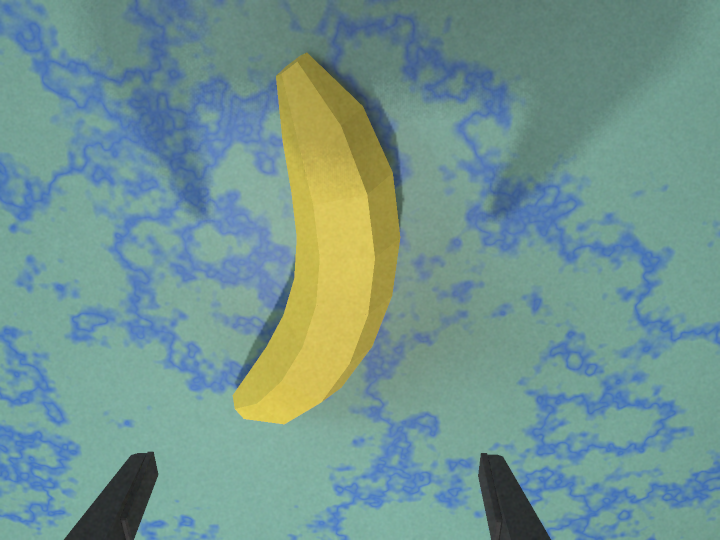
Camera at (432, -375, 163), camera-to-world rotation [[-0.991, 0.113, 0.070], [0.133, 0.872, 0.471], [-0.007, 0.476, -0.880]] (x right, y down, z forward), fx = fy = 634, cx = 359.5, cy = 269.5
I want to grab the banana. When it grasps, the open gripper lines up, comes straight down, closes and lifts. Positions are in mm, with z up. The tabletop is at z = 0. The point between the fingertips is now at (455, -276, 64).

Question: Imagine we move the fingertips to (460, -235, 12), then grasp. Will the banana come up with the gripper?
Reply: No.
